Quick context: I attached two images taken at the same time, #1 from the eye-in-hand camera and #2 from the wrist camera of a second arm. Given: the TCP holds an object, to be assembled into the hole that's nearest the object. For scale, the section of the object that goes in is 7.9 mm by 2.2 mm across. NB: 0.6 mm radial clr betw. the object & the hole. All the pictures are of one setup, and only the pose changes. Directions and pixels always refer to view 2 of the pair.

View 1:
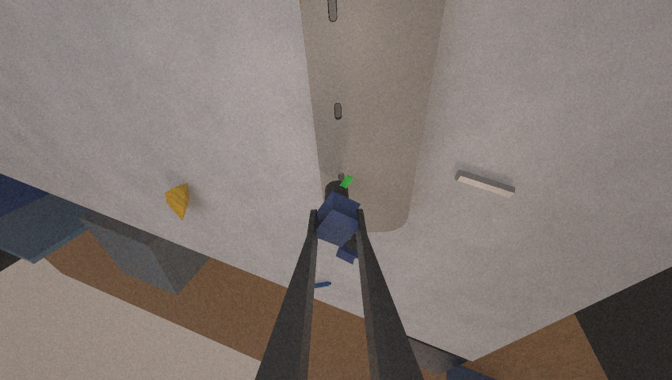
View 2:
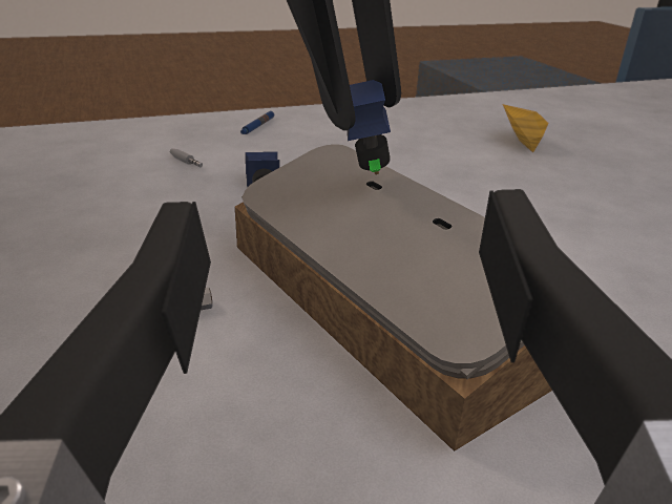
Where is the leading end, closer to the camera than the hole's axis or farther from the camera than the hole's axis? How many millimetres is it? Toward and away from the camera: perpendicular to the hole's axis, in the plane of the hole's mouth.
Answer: farther, 3.0 mm
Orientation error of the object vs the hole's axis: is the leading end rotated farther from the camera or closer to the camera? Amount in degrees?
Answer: 0°
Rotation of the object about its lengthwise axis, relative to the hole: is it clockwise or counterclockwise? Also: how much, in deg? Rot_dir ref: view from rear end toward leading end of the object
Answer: clockwise, 34°

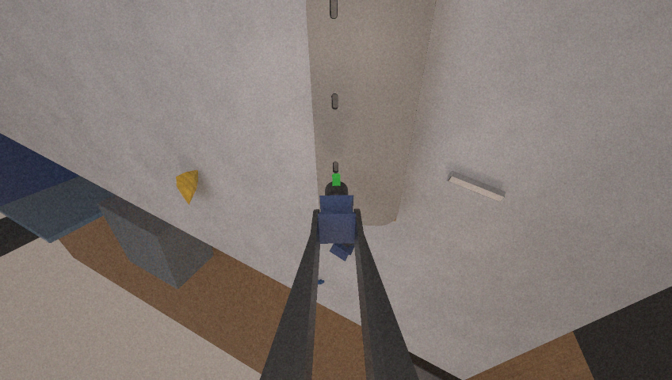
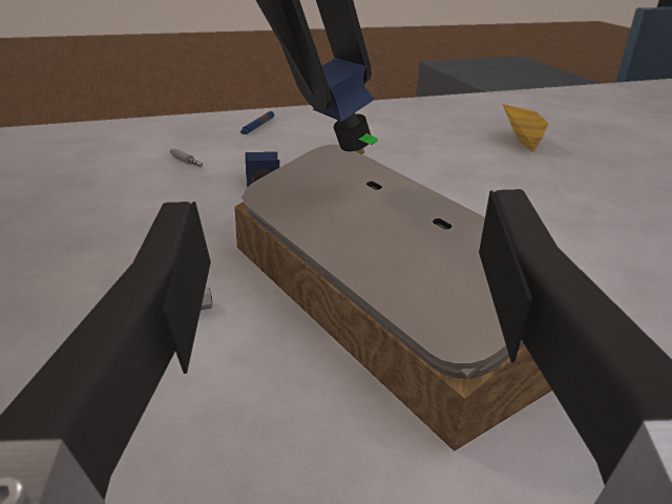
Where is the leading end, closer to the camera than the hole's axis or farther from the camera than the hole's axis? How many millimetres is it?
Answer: farther, 2.2 mm
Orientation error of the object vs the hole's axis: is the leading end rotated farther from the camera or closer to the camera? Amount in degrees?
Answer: farther, 1°
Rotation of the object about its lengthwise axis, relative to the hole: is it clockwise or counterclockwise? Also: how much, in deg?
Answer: 0°

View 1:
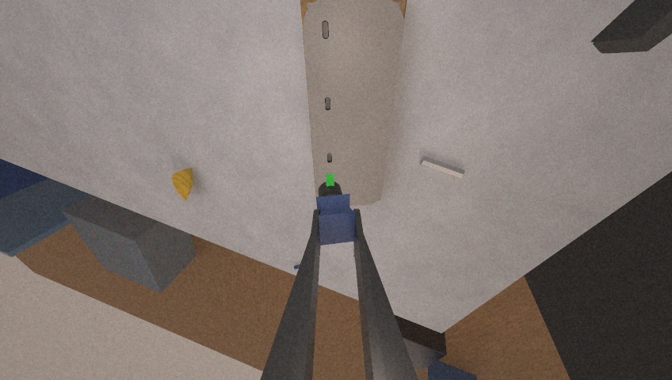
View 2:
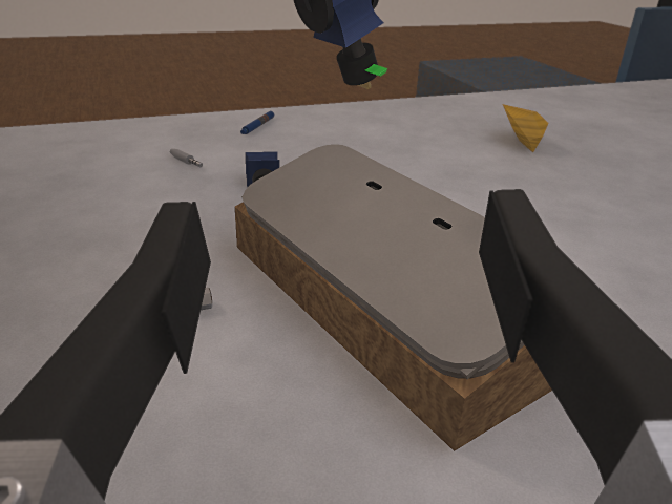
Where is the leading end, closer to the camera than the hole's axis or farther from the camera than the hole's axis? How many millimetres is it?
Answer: closer, 5.5 mm
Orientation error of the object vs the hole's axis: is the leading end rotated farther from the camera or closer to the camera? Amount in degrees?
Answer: farther, 3°
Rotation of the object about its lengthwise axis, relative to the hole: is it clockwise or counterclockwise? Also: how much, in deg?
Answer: 0°

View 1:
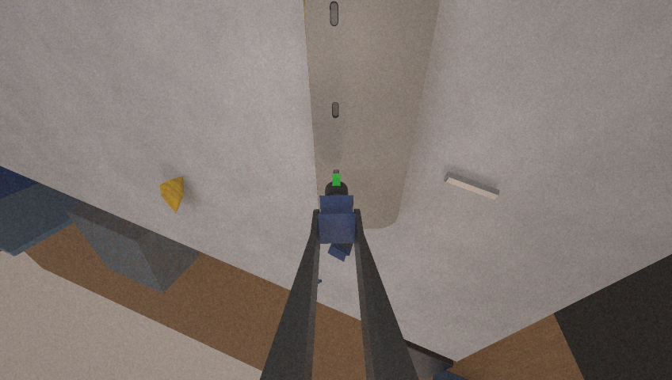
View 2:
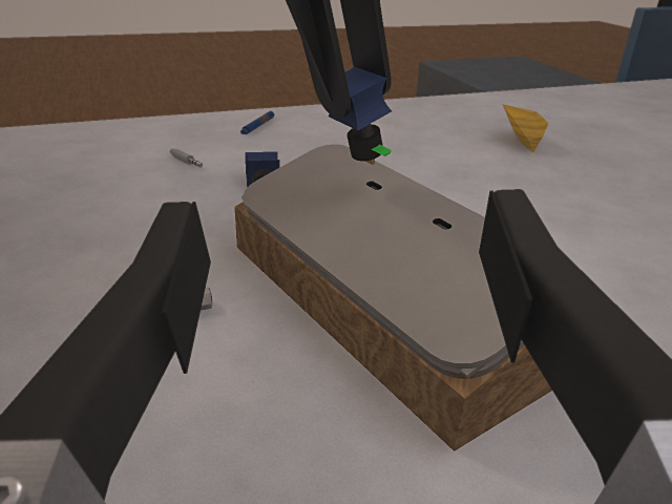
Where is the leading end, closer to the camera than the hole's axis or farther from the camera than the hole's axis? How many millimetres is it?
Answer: 0.0 mm
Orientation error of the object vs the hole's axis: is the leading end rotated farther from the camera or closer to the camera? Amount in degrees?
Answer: 0°
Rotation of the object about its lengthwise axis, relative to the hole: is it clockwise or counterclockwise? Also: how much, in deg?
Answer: 0°

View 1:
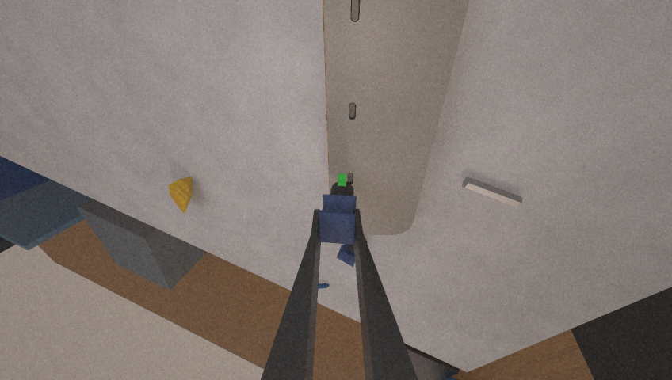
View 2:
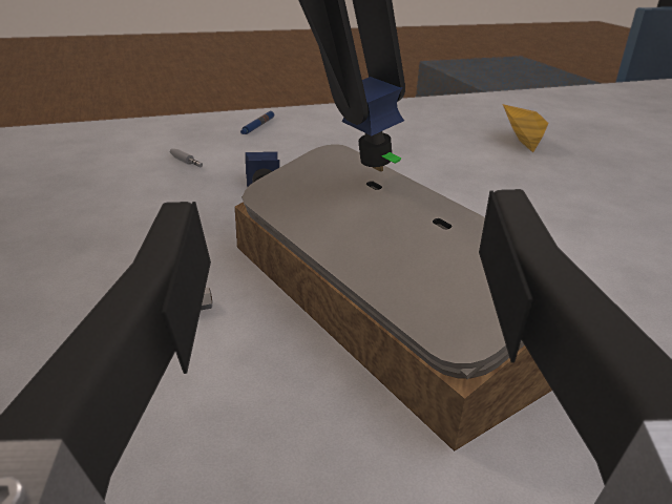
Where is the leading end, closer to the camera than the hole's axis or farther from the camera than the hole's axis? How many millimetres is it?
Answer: farther, 4.3 mm
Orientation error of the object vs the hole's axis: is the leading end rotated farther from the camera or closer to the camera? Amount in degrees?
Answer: closer, 2°
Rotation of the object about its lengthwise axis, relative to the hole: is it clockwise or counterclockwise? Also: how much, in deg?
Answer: 0°

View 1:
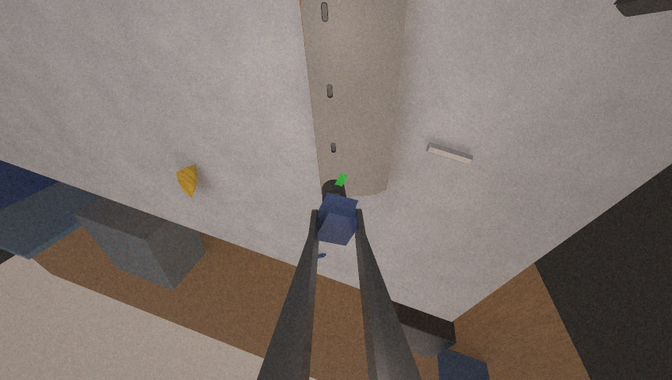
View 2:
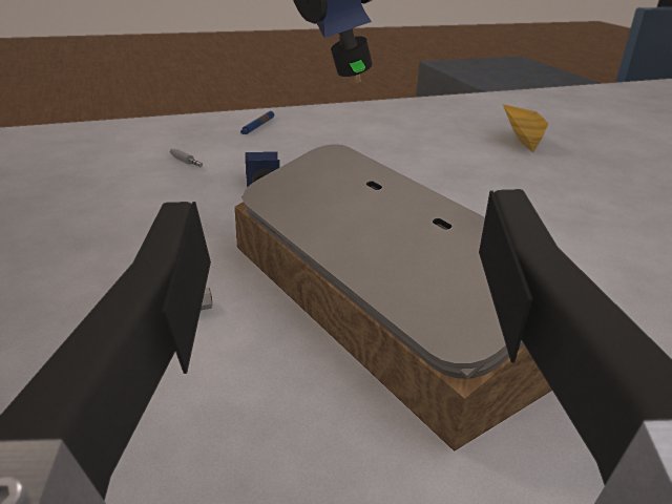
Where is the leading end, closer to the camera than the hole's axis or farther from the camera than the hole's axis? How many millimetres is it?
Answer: farther, 0.2 mm
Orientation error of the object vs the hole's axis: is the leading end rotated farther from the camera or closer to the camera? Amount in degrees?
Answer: closer, 1°
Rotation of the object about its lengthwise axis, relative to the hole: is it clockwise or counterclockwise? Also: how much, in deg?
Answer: clockwise, 25°
